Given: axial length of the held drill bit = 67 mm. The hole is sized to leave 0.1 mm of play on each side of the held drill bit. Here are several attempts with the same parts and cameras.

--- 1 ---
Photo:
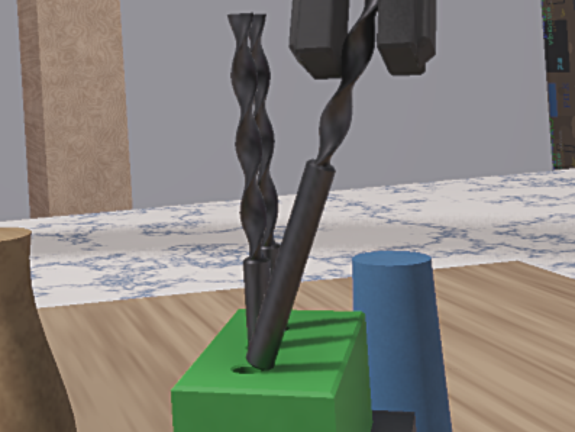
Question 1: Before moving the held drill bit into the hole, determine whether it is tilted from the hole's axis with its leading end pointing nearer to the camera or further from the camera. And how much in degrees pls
8° further
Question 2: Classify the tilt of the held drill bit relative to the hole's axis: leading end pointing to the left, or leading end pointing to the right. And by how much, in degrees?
20° left
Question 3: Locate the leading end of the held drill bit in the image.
(258, 364)
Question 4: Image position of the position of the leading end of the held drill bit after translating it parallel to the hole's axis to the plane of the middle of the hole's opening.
(259, 369)

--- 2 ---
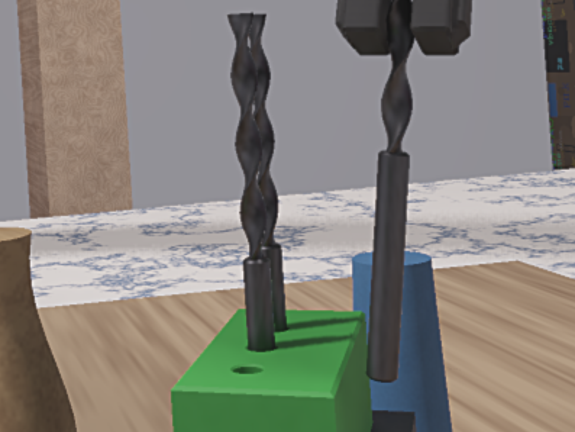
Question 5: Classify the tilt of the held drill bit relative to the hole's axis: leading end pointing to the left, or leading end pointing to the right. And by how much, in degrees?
7° left
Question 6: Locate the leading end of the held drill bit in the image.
(381, 378)
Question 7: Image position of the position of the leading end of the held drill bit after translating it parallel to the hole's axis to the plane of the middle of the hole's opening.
(381, 381)

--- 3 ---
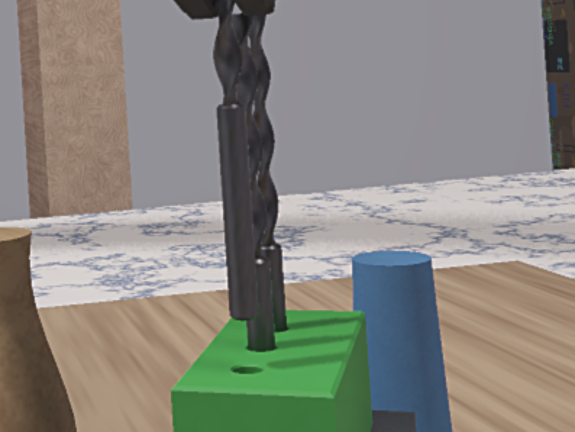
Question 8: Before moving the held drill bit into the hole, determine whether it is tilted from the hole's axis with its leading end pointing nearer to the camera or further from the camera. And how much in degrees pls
0°
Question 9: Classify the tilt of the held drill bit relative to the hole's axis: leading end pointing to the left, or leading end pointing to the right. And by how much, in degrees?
0°
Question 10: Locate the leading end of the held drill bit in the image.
(244, 317)
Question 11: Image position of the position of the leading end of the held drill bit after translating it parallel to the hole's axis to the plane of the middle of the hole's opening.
(247, 368)

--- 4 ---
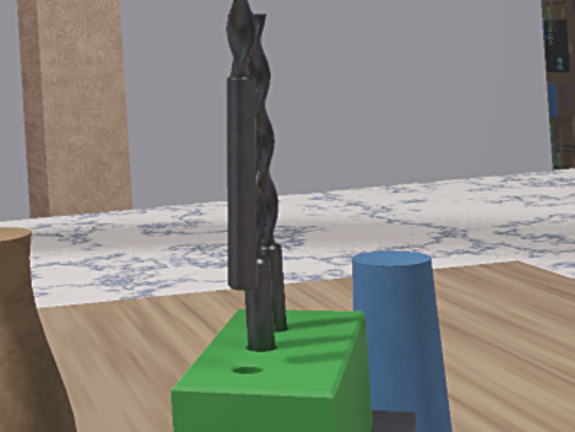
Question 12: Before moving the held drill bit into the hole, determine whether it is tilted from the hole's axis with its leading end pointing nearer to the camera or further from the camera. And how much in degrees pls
1° further
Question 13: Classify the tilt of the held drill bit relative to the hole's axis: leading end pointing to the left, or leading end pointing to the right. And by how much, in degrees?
3° left
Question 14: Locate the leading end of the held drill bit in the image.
(242, 288)
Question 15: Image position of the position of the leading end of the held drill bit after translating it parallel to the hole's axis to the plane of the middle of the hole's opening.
(247, 366)

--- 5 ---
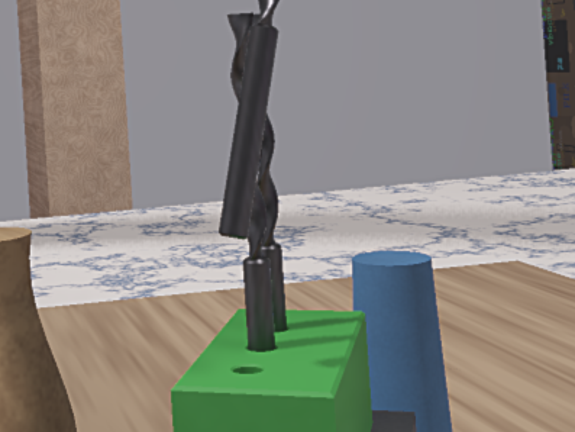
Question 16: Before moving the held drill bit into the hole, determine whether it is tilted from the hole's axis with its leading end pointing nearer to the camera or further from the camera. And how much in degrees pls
9° nearer
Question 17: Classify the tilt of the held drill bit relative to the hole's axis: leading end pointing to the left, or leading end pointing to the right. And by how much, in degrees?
12° left
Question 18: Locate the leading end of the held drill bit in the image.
(232, 237)
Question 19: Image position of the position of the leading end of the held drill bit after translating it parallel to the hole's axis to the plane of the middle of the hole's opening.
(241, 374)

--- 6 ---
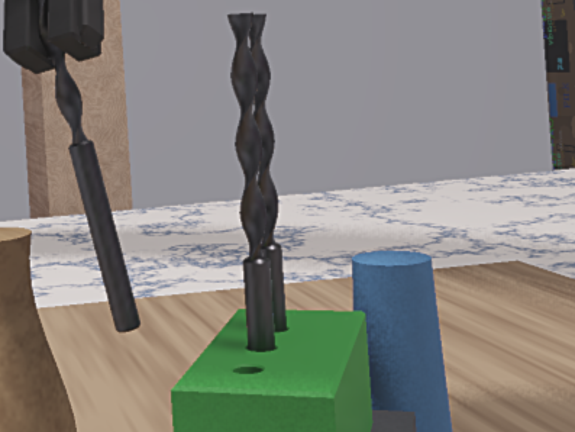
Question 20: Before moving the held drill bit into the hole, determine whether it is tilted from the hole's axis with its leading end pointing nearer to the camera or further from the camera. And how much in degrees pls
2° nearer
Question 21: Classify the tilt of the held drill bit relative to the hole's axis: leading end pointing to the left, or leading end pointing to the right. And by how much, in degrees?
11° right
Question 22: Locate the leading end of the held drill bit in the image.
(129, 329)
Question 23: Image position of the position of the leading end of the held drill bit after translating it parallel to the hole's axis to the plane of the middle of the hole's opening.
(129, 343)

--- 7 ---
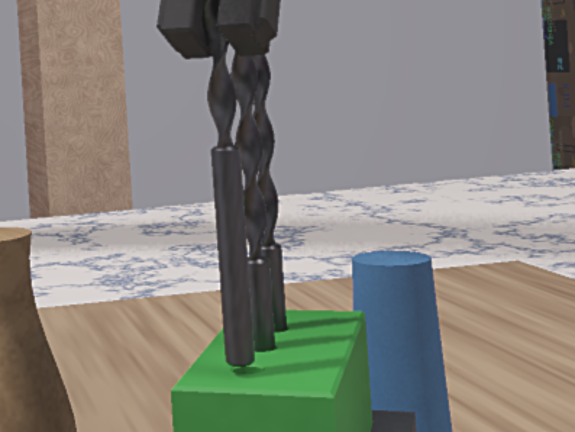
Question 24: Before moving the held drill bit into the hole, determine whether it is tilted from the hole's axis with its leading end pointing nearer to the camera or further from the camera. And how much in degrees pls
0°
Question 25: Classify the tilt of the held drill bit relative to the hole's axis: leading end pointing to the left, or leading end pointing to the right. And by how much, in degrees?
0°
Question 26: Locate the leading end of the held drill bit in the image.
(240, 363)
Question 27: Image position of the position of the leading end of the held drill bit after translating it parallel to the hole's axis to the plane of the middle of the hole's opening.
(241, 374)

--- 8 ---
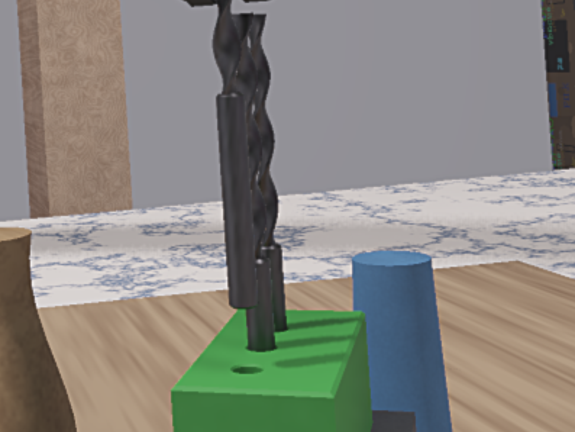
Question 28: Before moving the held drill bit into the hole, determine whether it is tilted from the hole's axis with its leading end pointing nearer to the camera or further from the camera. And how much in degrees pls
0°
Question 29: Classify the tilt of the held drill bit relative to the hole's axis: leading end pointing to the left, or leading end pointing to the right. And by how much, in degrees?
0°
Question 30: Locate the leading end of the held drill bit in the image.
(243, 306)
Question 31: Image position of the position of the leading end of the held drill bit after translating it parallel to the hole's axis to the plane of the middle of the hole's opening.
(247, 368)
